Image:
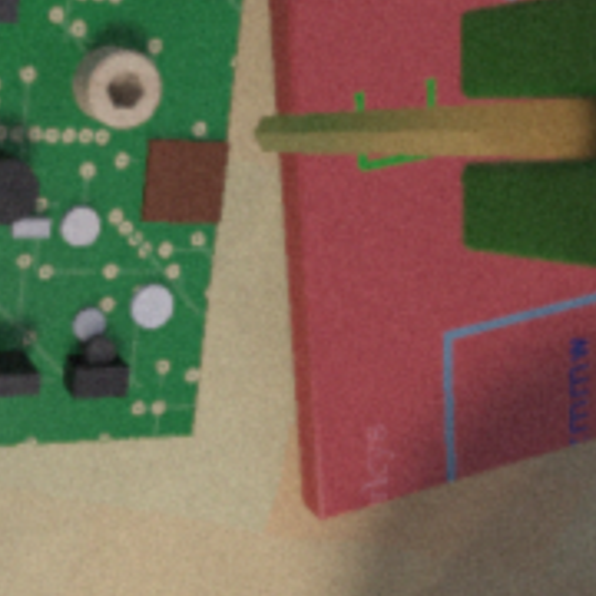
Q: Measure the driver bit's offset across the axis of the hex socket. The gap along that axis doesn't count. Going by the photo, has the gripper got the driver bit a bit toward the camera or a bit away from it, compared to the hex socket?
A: A bit away from the camera, 8 mm.
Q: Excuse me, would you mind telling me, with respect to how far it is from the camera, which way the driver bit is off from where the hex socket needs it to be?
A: Too far from the camera
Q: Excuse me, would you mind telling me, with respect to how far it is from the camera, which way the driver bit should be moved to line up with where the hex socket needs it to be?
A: Nearer the camera
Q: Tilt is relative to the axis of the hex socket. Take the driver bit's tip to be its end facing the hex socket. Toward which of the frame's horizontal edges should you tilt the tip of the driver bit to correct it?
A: Toward the top edge
